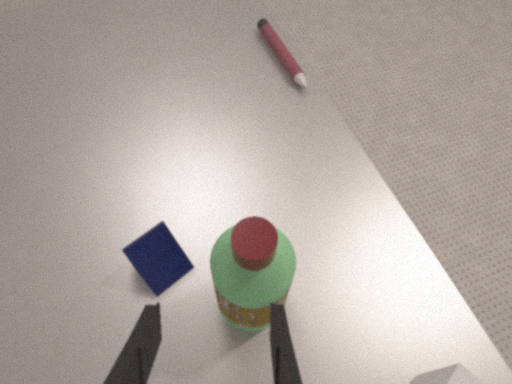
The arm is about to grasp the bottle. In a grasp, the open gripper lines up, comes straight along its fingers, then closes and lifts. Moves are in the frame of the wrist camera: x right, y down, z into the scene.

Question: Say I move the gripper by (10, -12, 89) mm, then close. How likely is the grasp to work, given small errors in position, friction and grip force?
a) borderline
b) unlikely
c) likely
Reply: a

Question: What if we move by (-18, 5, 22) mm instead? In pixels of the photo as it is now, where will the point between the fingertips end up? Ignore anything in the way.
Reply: (177, 314)

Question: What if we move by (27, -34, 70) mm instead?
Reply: (280, 213)

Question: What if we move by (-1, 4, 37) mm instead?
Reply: (222, 302)

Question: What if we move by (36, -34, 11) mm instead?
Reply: (312, 221)

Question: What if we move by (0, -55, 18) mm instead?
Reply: (220, 166)

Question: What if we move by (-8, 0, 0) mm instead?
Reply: (191, 320)
